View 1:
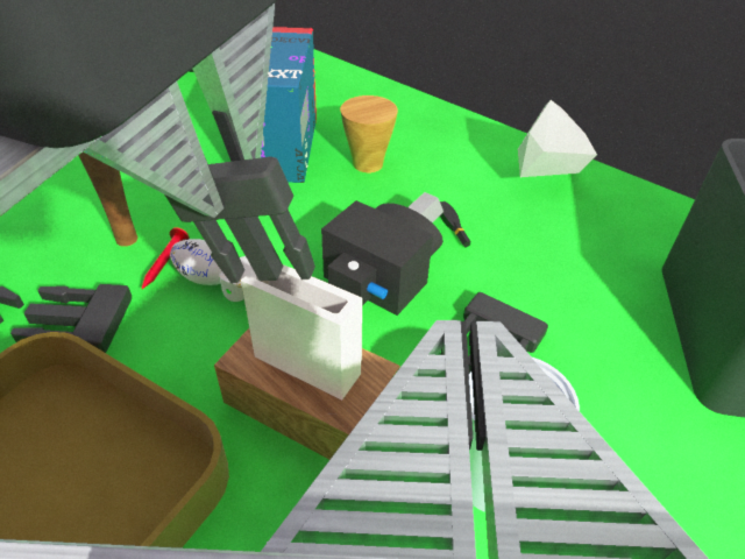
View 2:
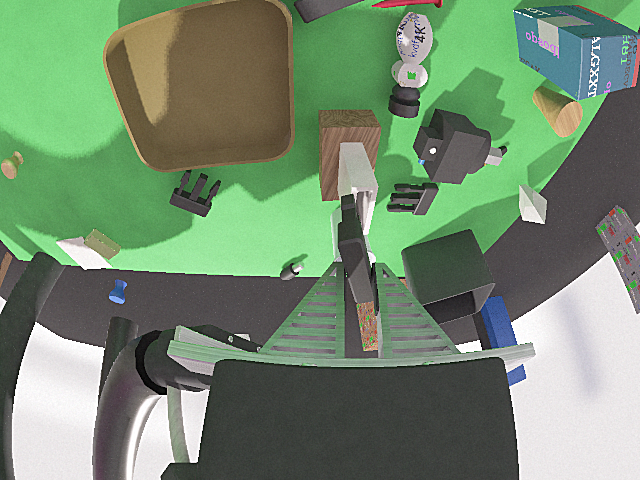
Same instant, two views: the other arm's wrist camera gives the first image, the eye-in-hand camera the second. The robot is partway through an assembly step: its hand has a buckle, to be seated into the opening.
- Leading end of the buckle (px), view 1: (272, 274)
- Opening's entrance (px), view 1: (300, 289)
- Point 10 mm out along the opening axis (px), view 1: (299, 267)
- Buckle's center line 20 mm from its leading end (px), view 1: (246, 228)
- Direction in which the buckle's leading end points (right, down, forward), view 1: [0.28, 0.70, 0.66]
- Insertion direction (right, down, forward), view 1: [-0.02, 0.71, 0.70]
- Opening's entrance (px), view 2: (361, 213)
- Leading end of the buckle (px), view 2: (353, 219)
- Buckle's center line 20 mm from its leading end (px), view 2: (355, 242)
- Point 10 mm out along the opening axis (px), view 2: (364, 226)
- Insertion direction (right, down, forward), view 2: [-0.08, -0.81, 0.58]
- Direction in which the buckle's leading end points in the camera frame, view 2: [0.05, -0.63, 0.78]
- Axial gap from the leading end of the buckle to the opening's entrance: 9.2 mm
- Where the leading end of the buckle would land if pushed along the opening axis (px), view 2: (350, 206)
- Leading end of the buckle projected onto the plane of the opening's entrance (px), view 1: (274, 294)
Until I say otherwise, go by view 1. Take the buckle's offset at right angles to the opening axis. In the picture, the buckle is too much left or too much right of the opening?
Too much left
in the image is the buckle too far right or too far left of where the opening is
too far left
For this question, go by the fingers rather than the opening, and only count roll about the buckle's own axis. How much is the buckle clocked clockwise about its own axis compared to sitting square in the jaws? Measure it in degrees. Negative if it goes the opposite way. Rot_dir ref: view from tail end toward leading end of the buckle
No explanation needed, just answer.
-17
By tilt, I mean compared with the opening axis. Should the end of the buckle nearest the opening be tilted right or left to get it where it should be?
left
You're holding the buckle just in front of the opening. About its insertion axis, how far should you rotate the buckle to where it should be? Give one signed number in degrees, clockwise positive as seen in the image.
+16°
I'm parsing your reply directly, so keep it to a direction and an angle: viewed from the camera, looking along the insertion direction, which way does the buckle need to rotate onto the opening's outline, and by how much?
clockwise 16°
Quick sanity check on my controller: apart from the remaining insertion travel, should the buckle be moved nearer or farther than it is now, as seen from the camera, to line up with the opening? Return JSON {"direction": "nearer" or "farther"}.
{"direction": "farther"}
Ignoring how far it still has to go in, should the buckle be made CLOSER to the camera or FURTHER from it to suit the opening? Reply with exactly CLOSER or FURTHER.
FURTHER
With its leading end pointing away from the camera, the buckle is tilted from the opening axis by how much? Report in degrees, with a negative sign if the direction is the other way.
-4
